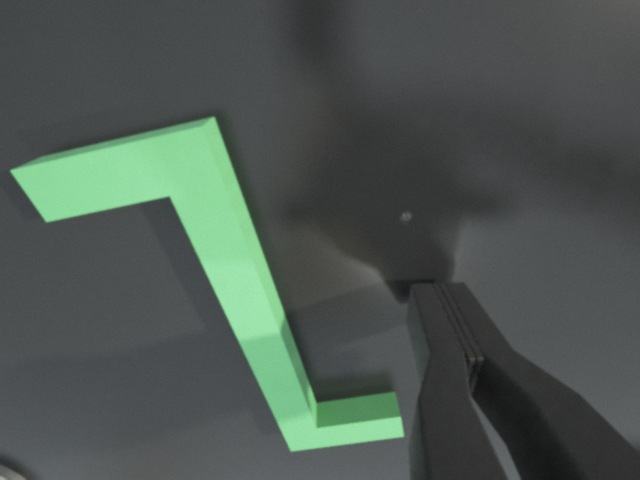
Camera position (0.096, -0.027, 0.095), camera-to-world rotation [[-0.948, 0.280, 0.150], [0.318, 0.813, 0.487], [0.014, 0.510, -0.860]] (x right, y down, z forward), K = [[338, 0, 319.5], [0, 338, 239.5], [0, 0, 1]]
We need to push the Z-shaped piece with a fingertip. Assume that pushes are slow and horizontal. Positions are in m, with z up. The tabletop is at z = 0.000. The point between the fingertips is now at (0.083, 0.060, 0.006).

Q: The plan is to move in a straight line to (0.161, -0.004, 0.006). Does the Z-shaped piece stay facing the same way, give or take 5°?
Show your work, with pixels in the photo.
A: The push goes from (434, 303) to (127, 209).
In the photo, it goes mostly left.
The center of mass is at (262, 327).
The push's line passes above the center of mass.
Pushing left, above the center of mass, turns it counterclockwise.
Answer: No.
